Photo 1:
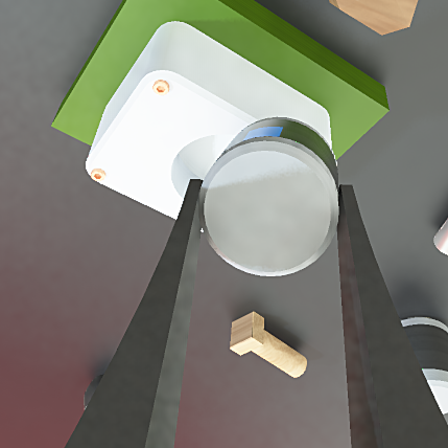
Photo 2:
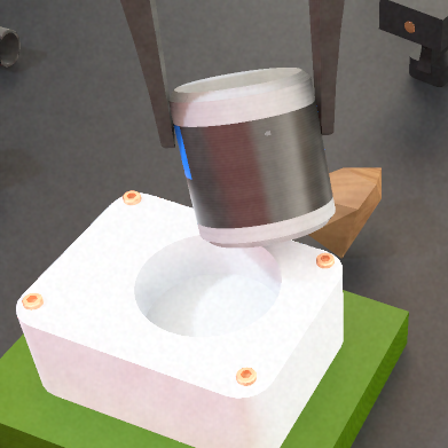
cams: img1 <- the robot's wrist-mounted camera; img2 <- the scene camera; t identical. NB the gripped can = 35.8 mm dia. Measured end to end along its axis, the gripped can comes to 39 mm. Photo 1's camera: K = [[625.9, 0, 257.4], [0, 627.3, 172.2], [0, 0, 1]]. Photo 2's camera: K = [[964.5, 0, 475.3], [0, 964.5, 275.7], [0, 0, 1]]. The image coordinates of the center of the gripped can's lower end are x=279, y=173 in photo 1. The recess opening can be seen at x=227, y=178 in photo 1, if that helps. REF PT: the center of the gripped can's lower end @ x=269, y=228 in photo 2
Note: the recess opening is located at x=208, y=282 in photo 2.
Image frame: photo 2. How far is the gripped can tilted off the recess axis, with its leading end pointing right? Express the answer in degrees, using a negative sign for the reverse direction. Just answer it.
6

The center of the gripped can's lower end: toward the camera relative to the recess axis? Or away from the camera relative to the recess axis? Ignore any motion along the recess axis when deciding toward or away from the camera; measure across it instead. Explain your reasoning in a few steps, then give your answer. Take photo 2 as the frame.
Photo 2: leading end at x=269, y=228, recess at x=208, y=282
Photo 1: leading end at x=279, y=173, recess at x=227, y=178
Let g be the gap along the axis, d the offset away from photo 2's camera, and s the offset to the right in photo 2
s ≈ 17.1 mm
In photo 2 it looks 12.1 mm out along the axis: 0.7 g + 0.71 d - 0.03 s = 12.1
In photo 1 it looks -3.2 mm out along the axis: 0.69 g - 0.72 d - 0.06 s = -3.2
Solving: g = 7.6 mm, d = 10.3 mm
Answer: away

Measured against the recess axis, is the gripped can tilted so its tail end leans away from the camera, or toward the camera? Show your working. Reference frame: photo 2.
If it were straight, the gripped can would be seen about 47° from end-on
It's seen about 75° from end-on
Its tail end leans 75 - 47 = 28° away from the camera, so its leading end points toward the camera
Answer: away

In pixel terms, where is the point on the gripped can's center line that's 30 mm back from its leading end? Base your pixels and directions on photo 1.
x=270, y=201

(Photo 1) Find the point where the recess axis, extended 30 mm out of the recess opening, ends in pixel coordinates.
x=219, y=247

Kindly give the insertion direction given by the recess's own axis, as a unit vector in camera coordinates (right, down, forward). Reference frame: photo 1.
[0.04, -0.68, 0.73]

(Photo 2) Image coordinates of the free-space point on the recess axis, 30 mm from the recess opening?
x=195, y=195

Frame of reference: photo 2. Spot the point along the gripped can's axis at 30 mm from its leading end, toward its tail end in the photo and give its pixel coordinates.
x=246, y=116

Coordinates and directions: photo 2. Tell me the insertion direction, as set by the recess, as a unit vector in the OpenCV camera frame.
[-0.09, 0.70, 0.71]

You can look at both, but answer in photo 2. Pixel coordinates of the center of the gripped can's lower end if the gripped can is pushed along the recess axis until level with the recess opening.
x=271, y=248

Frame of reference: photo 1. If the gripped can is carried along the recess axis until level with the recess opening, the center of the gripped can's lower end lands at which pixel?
x=280, y=156

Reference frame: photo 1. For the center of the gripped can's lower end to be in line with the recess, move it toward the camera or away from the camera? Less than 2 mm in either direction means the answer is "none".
away
